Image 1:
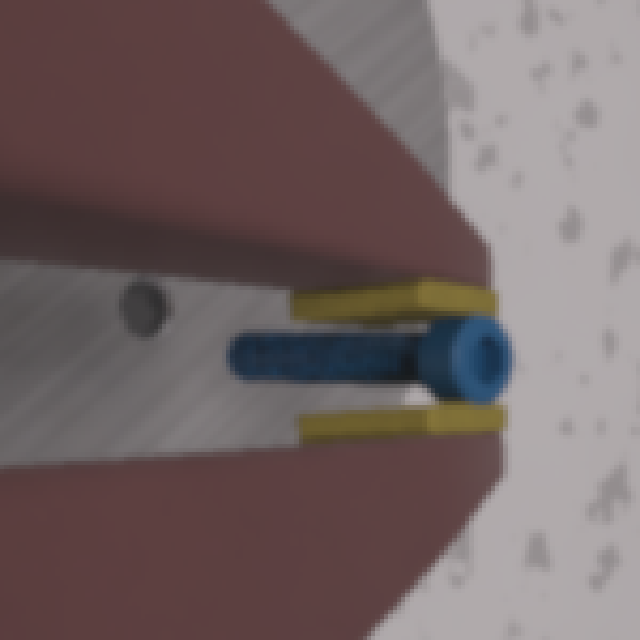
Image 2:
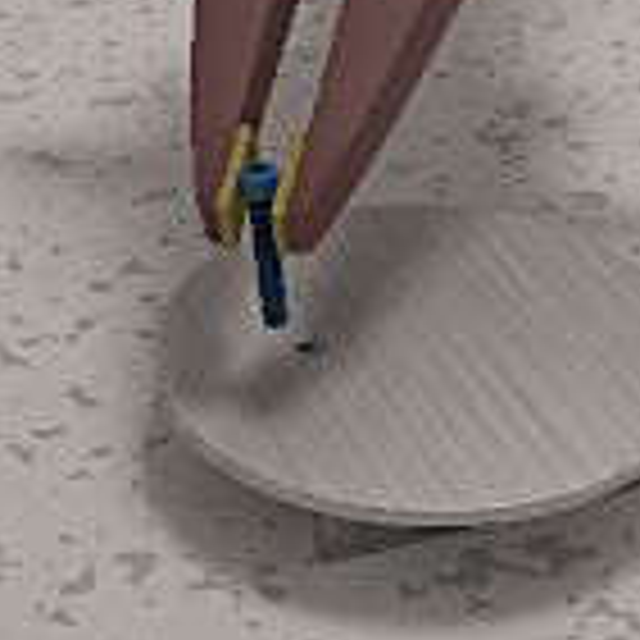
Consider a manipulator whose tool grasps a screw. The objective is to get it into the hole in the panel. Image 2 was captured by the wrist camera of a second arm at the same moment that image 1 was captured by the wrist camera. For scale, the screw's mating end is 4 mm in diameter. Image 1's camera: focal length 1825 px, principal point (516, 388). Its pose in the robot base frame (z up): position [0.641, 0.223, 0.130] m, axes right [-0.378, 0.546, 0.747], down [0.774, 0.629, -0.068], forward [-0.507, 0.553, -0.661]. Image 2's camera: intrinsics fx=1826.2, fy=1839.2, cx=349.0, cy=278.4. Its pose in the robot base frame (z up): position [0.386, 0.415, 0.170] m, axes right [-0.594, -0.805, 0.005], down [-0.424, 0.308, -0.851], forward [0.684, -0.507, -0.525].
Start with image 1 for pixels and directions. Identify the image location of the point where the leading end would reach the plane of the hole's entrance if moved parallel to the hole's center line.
(193, 362)
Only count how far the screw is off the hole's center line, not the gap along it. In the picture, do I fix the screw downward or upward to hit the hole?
Fix it upward in the picture.
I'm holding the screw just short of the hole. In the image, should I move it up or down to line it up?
up
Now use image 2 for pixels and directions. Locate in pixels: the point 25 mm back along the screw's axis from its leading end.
(257, 171)
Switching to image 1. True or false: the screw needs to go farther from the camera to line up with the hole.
False
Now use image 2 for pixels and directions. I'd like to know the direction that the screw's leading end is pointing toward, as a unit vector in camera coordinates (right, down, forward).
[0.08, 0.86, 0.50]
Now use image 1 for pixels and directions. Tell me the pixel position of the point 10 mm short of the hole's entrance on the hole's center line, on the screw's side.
(230, 295)
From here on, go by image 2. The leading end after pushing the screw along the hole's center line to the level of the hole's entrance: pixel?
(276, 357)
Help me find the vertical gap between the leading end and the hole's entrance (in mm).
6.3 mm
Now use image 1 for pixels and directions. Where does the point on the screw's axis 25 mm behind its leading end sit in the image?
(482, 360)
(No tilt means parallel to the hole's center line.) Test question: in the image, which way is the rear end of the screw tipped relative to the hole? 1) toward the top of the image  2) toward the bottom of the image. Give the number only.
2
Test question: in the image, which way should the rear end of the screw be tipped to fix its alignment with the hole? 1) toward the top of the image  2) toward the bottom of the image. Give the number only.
1
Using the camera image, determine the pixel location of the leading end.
(245, 356)
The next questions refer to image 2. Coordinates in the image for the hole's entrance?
(310, 345)
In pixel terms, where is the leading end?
(275, 322)
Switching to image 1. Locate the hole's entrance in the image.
(147, 308)
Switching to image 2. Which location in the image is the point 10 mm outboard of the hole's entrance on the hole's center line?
(310, 289)
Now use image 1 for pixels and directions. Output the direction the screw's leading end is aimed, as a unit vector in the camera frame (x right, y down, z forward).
[-0.75, -0.02, 0.67]
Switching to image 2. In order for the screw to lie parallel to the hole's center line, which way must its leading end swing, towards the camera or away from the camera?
Away
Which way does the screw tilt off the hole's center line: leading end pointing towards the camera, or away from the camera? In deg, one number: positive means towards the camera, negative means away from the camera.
2
